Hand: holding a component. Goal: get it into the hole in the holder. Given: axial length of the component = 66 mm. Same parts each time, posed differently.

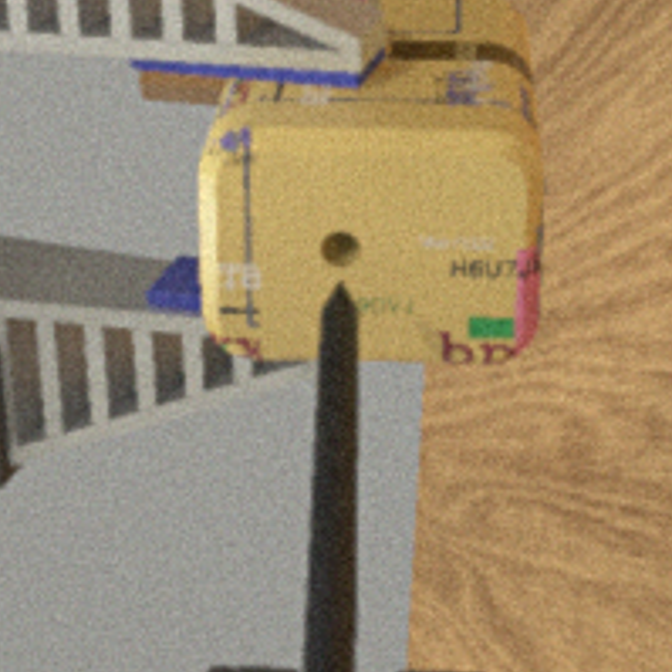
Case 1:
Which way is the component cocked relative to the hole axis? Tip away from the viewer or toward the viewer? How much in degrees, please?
2 deg toward
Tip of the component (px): [340, 283]
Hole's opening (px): [340, 249]

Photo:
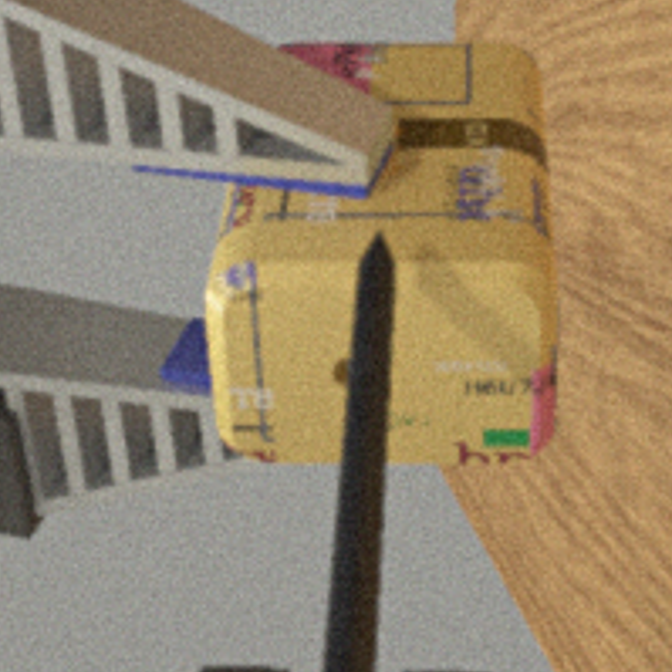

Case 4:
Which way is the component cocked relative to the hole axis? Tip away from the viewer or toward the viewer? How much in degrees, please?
2 deg away
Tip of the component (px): [379, 232]
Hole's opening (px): [352, 373]

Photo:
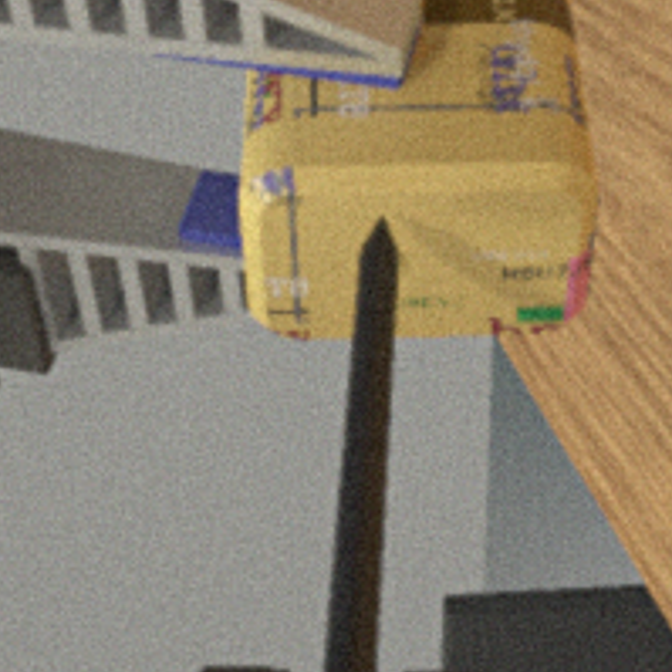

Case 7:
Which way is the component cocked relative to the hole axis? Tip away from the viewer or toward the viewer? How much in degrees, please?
13 deg away
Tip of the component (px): [382, 217]
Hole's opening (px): [389, 264]

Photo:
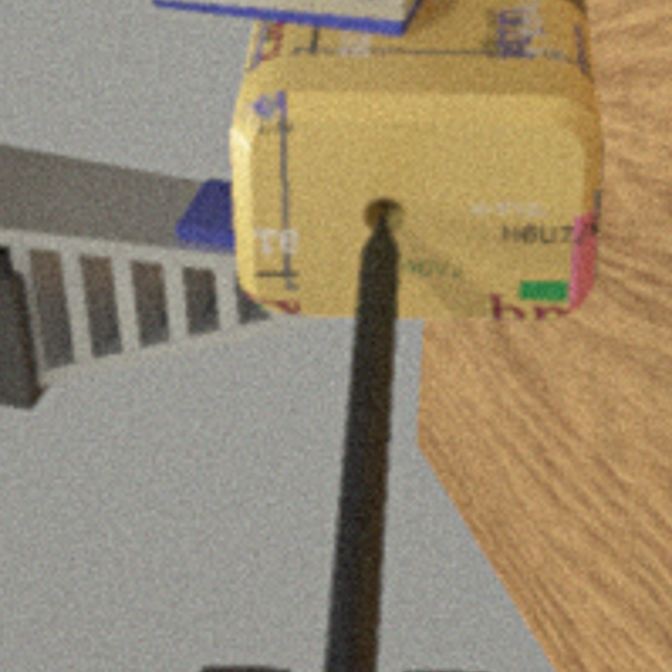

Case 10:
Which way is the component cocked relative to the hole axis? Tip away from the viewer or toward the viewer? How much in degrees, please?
0 deg
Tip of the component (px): [383, 217]
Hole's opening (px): [384, 215]

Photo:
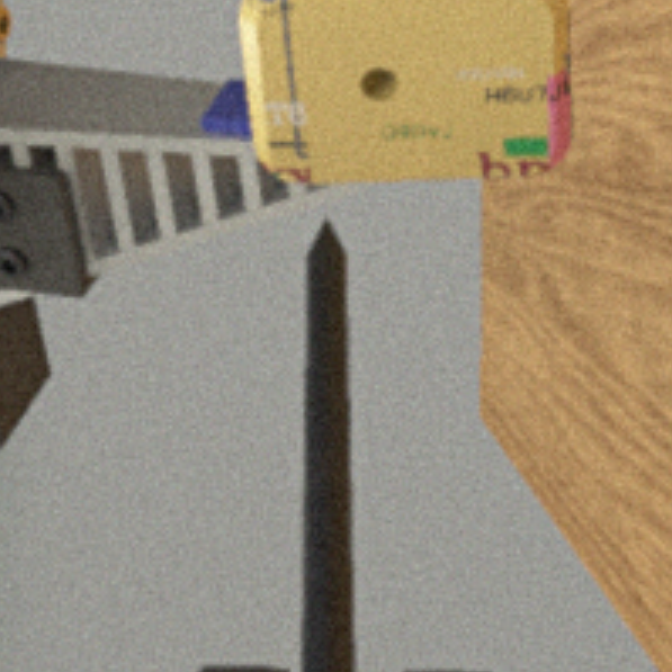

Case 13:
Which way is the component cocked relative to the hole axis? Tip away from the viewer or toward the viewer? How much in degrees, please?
1 deg away
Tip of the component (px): [326, 220]
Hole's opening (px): [379, 84]

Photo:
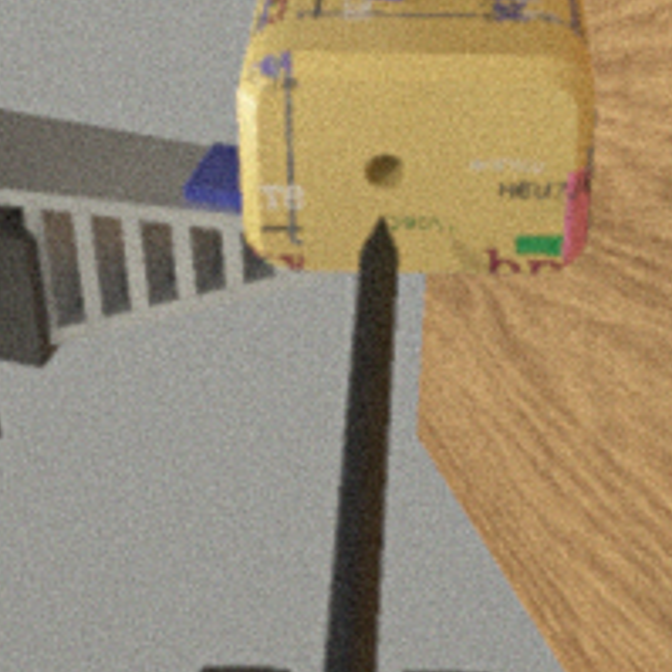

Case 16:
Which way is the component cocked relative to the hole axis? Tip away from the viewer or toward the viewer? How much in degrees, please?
0 deg
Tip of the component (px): [382, 217]
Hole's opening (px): [385, 171]

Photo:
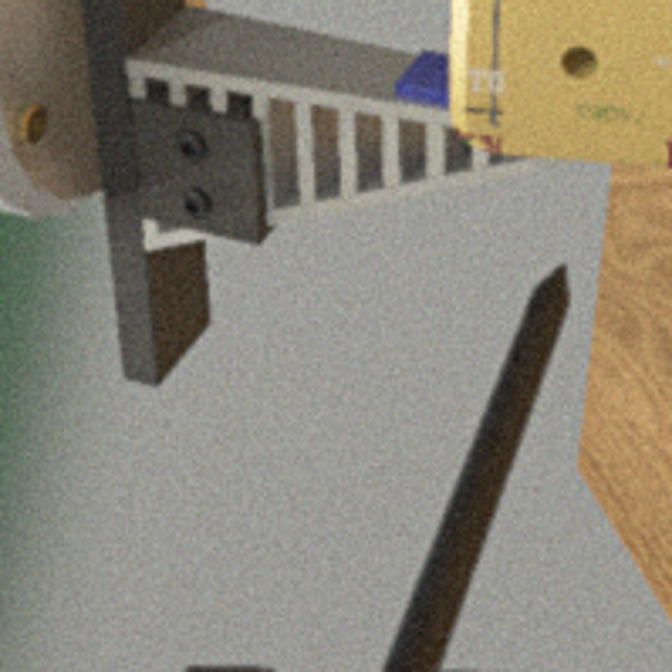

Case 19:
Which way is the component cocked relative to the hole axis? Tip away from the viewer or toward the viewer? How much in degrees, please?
2 deg away
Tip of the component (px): [563, 265]
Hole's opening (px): [579, 62]

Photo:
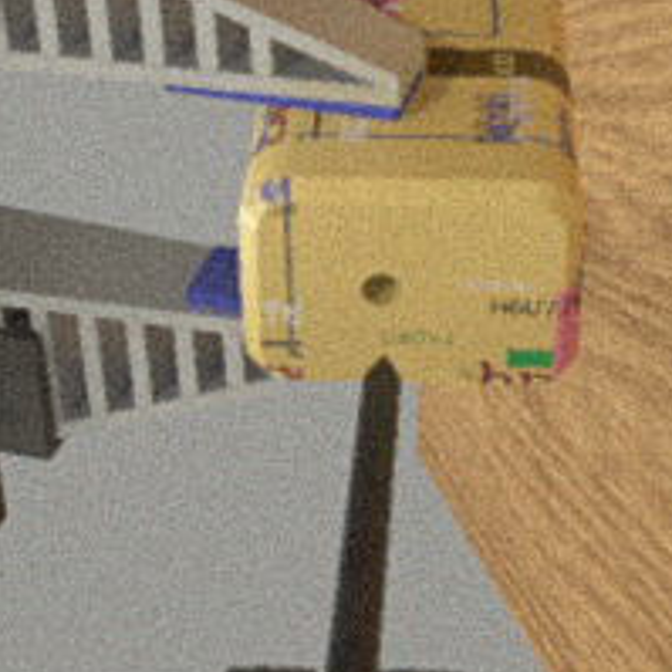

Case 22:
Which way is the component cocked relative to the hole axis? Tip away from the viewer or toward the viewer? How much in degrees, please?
16 deg away
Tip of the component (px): [384, 356]
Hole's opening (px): [381, 290]
